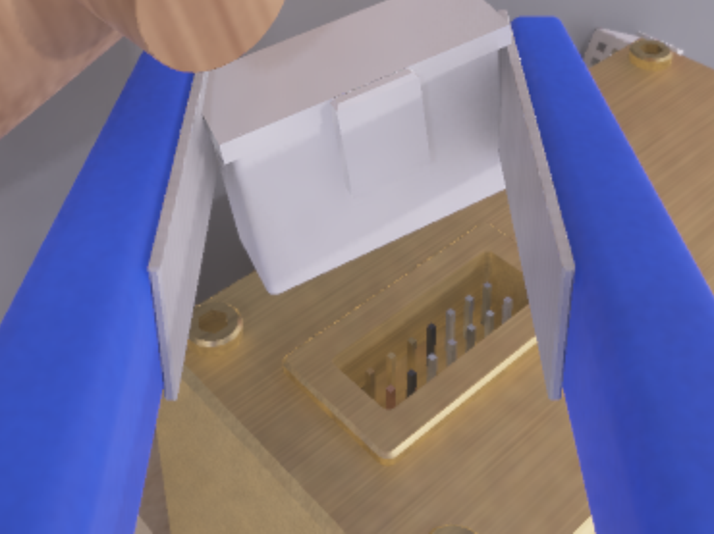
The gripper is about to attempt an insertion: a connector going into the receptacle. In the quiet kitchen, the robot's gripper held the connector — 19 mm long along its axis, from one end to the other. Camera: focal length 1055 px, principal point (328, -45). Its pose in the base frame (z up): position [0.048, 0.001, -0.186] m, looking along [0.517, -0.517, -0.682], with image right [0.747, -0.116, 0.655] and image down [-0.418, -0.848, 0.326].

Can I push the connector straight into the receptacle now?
Not yet. Swing the connector's rear end 7° right and 7° to the far side, pivoting on its leading end. Roll it 17° counterclockwise, as seen from its rear end. Move the connector 6.7 mm right and 7.6 mm to the far side. Then guide it straight in.

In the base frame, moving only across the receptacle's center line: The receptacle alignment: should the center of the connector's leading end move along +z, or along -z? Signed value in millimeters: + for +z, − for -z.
-0.5

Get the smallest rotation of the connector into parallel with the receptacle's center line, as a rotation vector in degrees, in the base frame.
[0, 0, -10]

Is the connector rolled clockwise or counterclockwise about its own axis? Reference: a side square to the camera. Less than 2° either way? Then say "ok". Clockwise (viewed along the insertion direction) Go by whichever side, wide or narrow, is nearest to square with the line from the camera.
Counterclockwise

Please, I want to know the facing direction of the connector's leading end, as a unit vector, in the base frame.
[0.04, -1.00, 0.00]

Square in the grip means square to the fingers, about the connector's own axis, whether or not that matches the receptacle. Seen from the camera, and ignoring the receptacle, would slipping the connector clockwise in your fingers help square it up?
Yes

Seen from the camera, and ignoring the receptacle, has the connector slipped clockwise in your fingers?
No
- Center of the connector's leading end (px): (374, 210)
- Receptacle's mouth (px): (442, 323)
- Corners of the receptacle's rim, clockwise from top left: (328, 360), (487, 248), (547, 289), (388, 413)
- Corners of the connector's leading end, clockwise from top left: (237, 233), (465, 132), (513, 187), (271, 299)
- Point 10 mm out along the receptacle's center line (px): (444, 251)
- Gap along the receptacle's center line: 21.4 mm
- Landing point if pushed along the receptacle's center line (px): (375, 378)
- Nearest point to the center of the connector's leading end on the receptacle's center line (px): (447, 160)
